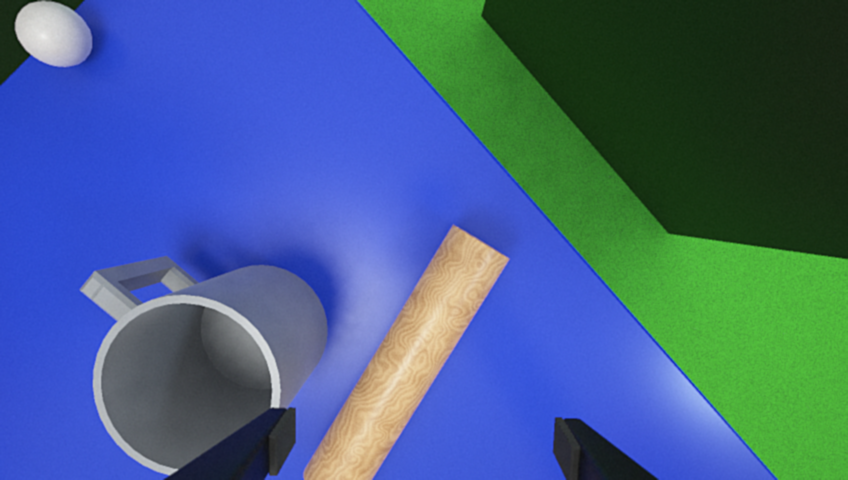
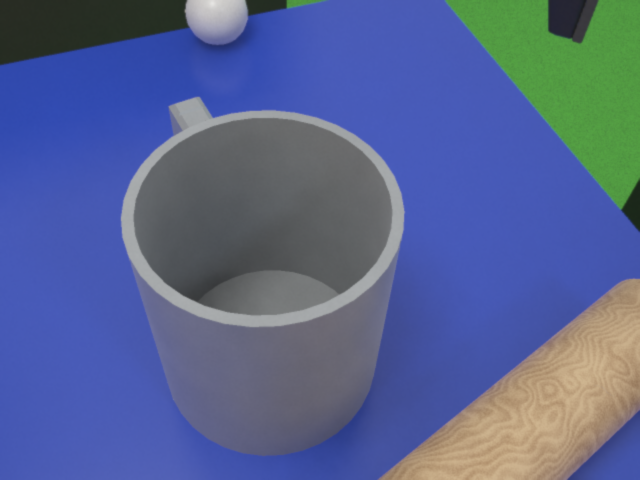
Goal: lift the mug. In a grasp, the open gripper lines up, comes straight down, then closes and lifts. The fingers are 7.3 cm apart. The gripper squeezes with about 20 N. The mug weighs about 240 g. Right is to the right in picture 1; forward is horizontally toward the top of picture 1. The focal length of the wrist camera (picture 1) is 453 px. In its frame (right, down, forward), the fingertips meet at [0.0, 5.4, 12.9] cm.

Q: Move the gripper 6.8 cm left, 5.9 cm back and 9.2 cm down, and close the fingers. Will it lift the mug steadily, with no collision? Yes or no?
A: No

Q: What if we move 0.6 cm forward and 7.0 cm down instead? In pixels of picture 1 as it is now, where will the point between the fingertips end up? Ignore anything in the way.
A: [426, 336]

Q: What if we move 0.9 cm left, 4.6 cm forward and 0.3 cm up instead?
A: [391, 271]
